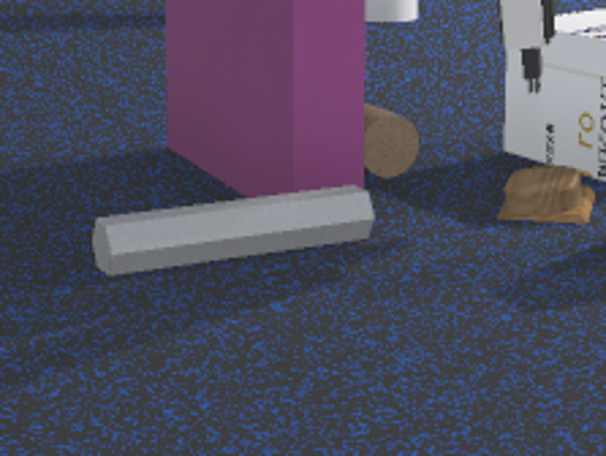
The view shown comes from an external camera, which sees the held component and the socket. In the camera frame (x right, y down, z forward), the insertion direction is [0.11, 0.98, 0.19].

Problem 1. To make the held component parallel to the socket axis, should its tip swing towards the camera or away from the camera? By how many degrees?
Unclear from this view: somewhere between 28° towards and 2° away. I'd look again from closer, or from another side.

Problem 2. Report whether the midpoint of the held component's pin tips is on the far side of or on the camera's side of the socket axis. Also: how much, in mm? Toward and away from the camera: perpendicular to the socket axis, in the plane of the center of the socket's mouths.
Can't tell exactly from this view: somewhere between 15.0 mm to the camera's side and 4.0 mm to the far side. A closer look or another angle would help.

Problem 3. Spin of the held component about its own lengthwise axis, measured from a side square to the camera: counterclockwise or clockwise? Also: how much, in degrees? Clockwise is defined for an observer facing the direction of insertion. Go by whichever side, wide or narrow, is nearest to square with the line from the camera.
Unclear from this view: somewhere between 20° clockwise and 36° counterclockwise. I'd look again from closer, or from another side.

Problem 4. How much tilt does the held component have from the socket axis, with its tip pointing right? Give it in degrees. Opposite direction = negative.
1

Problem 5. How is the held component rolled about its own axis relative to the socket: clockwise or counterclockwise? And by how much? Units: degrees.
Hard to tell from this view: somewhere between 13° clockwise and 42° counterclockwise. A closer look or another angle would help.

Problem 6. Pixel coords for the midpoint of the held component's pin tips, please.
(534, 90)

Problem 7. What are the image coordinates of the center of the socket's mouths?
(529, 173)

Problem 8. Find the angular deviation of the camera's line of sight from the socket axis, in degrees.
76

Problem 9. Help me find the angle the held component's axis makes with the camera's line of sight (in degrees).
76

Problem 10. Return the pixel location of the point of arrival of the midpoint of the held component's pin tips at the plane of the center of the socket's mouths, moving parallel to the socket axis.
(542, 175)

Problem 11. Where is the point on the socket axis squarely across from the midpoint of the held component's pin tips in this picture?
(521, 88)
